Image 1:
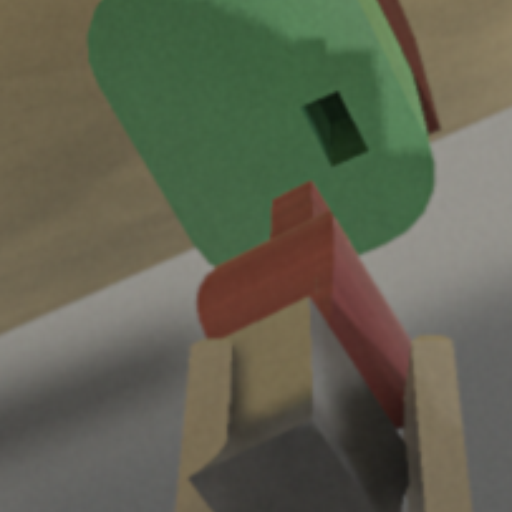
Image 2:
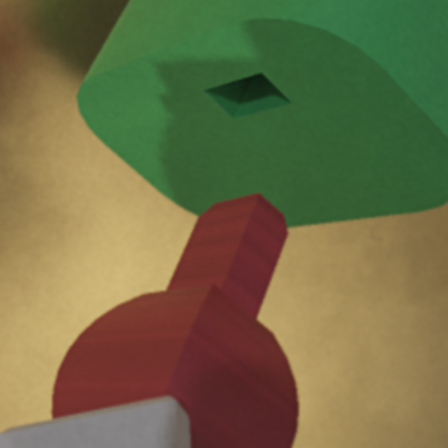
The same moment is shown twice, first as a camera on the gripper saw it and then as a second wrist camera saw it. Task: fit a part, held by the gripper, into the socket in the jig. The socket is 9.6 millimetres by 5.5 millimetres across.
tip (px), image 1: [311, 210]
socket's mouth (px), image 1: [334, 129]
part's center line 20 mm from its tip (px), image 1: [314, 324]
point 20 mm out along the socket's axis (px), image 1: [338, 213]
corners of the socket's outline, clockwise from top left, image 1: [299, 107], [338, 90], [369, 151], [331, 167]
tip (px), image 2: [248, 208]
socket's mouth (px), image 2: [247, 96]
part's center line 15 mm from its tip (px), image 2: [197, 333]
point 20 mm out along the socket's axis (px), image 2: [182, 243]
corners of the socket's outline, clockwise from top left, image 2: [204, 90], [261, 72], [292, 103], [233, 118]
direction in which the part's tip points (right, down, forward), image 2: [0.40, -0.72, 0.57]
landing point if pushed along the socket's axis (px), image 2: [285, 116]
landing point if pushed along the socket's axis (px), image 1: [311, 157]

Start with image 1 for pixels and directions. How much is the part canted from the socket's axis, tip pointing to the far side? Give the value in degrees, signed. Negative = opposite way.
-0.5

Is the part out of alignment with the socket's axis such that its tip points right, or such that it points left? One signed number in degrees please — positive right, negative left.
-1.2

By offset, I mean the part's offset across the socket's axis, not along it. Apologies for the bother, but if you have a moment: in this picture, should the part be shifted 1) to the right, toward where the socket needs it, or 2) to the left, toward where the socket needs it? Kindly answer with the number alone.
1

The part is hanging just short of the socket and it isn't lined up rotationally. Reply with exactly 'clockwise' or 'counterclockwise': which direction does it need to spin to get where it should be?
clockwise

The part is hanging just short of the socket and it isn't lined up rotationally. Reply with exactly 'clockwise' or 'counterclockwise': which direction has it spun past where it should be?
counterclockwise

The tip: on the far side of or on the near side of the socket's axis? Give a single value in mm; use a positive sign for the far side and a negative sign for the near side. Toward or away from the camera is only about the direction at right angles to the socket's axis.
4.0

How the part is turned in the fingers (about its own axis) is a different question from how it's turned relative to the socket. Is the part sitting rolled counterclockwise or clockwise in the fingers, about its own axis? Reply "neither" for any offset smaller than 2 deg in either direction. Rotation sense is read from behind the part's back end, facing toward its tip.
counterclockwise
